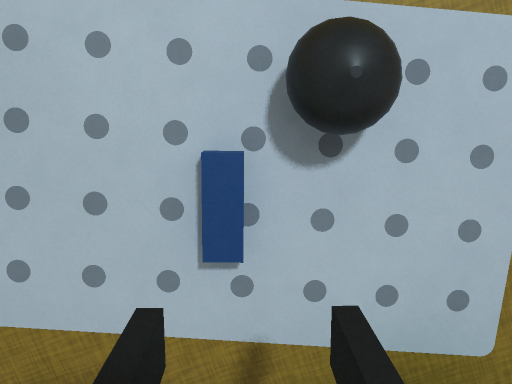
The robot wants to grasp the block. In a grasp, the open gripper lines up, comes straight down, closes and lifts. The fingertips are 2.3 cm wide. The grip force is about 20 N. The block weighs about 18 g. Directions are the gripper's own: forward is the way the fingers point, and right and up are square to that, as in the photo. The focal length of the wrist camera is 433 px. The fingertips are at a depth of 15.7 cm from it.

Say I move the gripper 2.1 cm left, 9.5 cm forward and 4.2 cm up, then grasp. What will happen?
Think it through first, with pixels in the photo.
Open fingertips: [155, 182] and [262, 182]
Their height above the table: 0.6 cm
Way in: clear.
The fingers overlap it by 0.8 cm from their tips.
Width at the pads: 2.4 cm
Once gripped, the pads press on it head-on.
Weight: about 18 g
Center of mass: [223, 206], 1.4 cm horizontally from the middle of where it's gripped
The pads can hold that.
Answer: It's held firmly, and lifts cleanly.

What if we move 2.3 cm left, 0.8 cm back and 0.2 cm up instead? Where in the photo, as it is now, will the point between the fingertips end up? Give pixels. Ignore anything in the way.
[182, 342]

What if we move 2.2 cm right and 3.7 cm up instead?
[311, 236]

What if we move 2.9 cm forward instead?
[247, 301]

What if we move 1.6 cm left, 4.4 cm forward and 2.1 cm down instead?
[215, 330]

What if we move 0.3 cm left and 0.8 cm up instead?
[239, 313]

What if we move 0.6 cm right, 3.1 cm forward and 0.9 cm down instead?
[260, 317]

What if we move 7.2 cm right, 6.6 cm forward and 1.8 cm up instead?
[387, 236]

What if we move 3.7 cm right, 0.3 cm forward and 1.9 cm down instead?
[345, 376]
